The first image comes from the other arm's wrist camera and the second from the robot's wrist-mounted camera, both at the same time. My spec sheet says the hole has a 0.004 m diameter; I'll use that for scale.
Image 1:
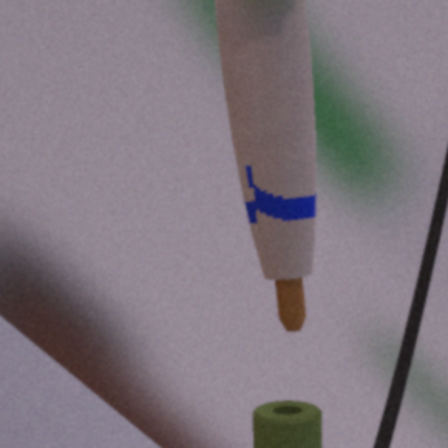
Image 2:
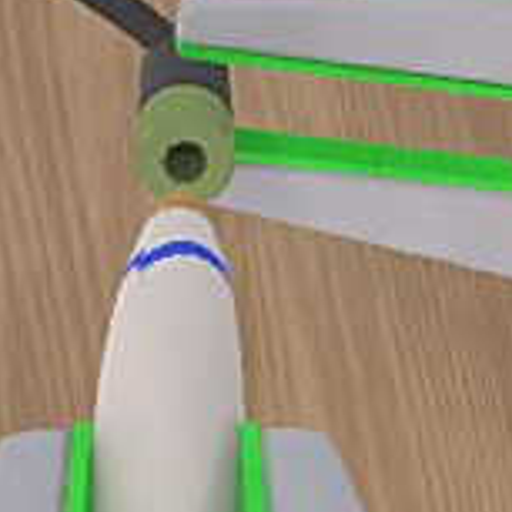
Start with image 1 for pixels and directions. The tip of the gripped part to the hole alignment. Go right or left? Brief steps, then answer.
Tip at (294, 330), hole at (287, 409)
Gap along the axis ≈ 10.4 mm
Pushed straight in, it lands at (294, 408)
Its miss has a component of 7.4 px right
Scale that way ≈ 7.59 px/mm
Offset = 7.4 / 7.59 = 1.0 mm
Answer: left
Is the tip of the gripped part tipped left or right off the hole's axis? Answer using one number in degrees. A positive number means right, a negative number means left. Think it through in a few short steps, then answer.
Tip at (294, 330)
30 mm back along its center line: (266, 68)
If it were straight, that would be at (291, 67)
The difference has a component of 24.7 px left
At about 8.86 px/mm, that's 24.7 / 8.86 = 2.8 mm
Its rear end leans asin(2.8 / 30) = 5° that way, so its tip points right
Answer: 5
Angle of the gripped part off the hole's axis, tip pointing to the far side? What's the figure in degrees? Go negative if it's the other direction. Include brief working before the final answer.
Tip at (294, 330)
30 mm back along its center line: (266, 68)
If it were straight, that would be at (291, 67)
The difference has a component of 0.4 px to the far side
At about 1.06 px/mm, that's 0.4 / 1.06 = 0.4 mm
Its rear end leans asin(0.4 / 30) = 1° that way, so its tip points to the near side
Answer: -1
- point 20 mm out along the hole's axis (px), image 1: (285, 253)
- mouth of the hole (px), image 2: (184, 162)
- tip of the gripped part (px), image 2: (180, 199)
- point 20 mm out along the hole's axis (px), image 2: (185, 260)
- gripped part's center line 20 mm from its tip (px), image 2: (174, 330)
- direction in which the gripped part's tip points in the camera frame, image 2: [-0.02, -0.56, 0.83]
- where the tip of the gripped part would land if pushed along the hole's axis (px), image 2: (180, 152)
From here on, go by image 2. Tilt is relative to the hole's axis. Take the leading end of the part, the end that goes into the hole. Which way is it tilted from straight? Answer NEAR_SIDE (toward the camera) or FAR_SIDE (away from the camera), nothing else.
NEAR_SIDE
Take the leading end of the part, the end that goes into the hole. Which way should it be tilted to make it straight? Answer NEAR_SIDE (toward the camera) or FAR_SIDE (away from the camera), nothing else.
FAR_SIDE
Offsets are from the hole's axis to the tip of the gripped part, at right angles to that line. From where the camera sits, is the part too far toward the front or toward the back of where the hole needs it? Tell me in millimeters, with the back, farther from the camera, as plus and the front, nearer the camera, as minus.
-1.0 mm
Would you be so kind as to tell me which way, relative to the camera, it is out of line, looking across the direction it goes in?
Toward the camera
